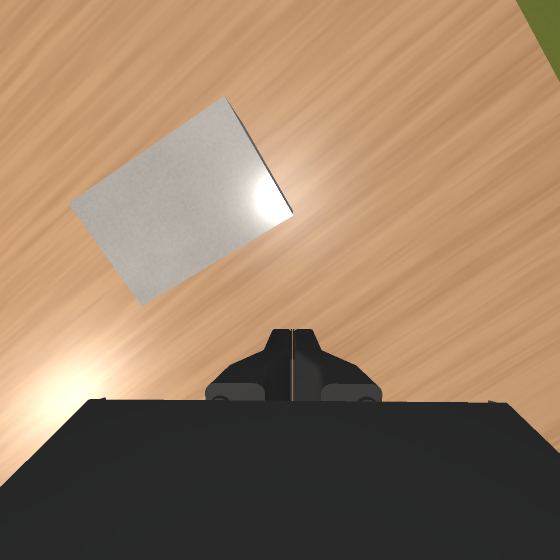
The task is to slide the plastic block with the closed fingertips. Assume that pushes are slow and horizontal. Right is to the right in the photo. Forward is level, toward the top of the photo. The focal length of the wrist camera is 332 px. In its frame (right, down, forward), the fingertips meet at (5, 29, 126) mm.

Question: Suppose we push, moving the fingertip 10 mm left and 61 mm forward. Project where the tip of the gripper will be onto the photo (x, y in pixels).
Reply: (263, 189)

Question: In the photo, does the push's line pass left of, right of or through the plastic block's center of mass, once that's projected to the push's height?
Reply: Right of it

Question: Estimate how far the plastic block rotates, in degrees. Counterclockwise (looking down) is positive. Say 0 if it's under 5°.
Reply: 43

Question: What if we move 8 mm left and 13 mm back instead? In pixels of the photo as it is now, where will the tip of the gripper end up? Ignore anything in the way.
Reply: (272, 387)
